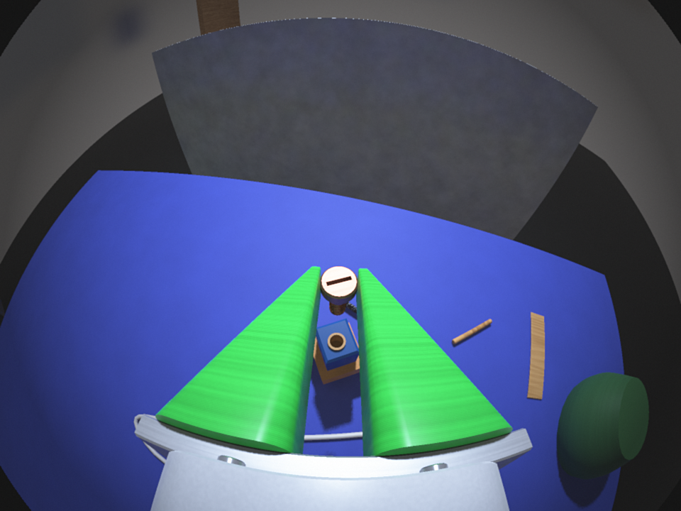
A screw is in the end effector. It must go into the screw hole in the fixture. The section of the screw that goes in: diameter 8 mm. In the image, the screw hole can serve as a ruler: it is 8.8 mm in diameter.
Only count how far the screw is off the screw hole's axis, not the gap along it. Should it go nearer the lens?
Yes
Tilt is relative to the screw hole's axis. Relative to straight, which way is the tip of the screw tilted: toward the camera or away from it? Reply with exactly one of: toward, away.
toward
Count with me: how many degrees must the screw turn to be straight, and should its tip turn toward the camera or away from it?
2.6 degrees, away from the camera.
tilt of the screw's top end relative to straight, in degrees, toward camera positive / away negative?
-2.6°
